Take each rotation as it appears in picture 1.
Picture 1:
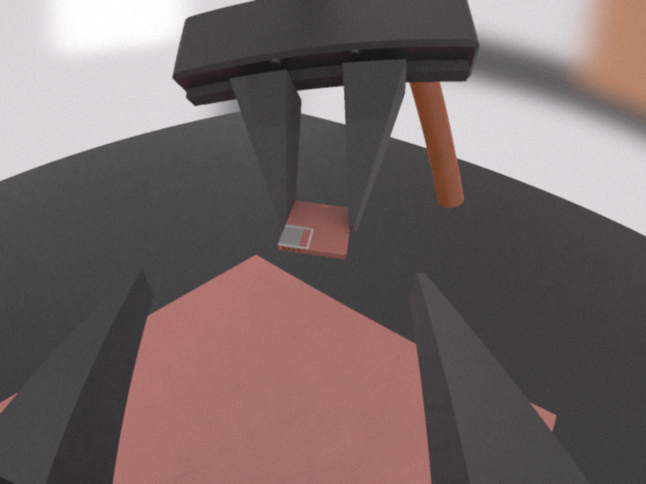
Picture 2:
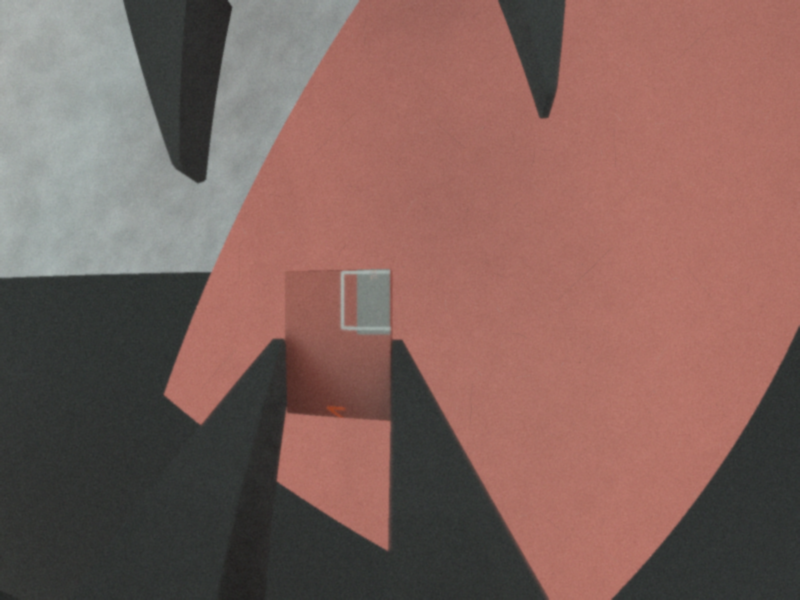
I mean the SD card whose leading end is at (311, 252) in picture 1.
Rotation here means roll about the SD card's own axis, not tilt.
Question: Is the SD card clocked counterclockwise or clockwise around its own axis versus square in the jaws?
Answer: clockwise
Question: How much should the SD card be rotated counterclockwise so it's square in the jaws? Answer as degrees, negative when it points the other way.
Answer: +11.6
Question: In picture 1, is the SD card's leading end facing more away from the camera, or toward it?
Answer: toward
